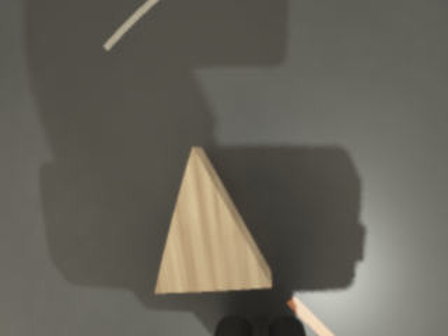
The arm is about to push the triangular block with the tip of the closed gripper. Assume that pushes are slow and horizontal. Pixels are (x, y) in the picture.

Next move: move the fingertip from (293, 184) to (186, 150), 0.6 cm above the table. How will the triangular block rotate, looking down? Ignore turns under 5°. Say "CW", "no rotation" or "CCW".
CCW
